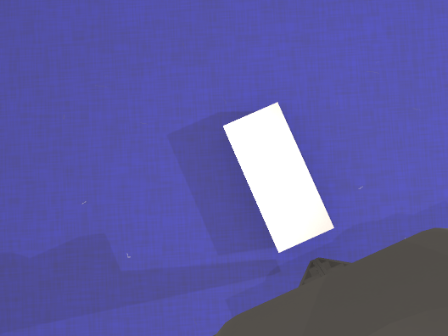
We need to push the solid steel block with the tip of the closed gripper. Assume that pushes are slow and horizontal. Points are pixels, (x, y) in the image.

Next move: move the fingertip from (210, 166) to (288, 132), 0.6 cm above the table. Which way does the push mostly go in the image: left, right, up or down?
right

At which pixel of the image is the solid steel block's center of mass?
(277, 177)

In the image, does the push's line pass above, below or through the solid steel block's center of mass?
Above it

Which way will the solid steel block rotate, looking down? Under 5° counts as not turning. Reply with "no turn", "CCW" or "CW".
CW
